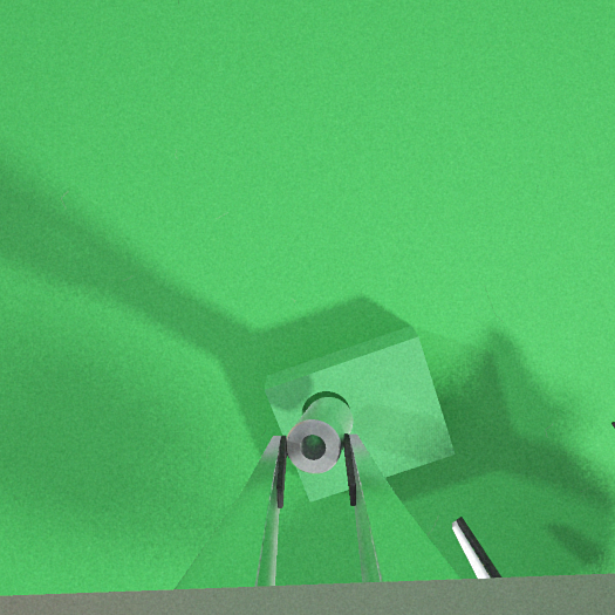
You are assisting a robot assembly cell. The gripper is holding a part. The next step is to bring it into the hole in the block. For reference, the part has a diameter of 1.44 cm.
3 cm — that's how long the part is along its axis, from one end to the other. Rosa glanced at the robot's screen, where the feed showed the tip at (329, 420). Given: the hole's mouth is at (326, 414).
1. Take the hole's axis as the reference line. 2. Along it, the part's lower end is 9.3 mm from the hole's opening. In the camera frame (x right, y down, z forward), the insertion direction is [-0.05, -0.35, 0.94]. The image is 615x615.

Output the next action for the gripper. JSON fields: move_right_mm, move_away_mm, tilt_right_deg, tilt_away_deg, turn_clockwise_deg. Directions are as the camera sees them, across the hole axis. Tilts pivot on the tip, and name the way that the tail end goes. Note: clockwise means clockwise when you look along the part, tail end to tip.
{"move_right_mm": -0.7, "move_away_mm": 1.5, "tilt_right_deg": 9, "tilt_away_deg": 9, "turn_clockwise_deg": 0}
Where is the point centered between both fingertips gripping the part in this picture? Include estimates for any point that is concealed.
(315, 443)
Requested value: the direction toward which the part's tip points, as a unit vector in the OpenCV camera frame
[0.11, -0.21, 0.97]
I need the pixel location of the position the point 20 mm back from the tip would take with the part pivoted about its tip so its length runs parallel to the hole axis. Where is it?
(331, 447)
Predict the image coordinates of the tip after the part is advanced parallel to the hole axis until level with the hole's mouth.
(328, 410)
